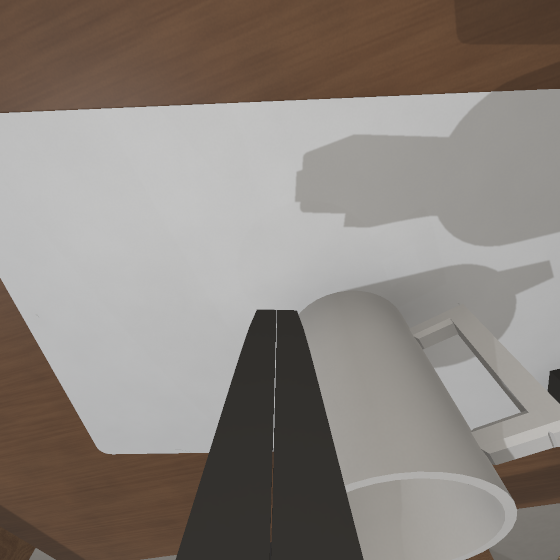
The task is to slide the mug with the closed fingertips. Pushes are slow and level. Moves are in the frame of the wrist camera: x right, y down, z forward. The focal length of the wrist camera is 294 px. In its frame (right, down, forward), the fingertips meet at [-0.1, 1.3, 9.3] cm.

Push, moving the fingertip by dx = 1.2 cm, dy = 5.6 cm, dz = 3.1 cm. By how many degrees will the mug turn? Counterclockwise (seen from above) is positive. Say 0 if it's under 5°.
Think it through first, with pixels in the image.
The push goes from [276, 319] to [306, 441].
In the image, it goes mostly down.
The center of mass is at [374, 391]. Projected to the push's height, it's at [390, 438].
The push's line passes left of the center of mass.
Pushing down, left of the center of mass, turns it counterclockwise.
Answer: 29
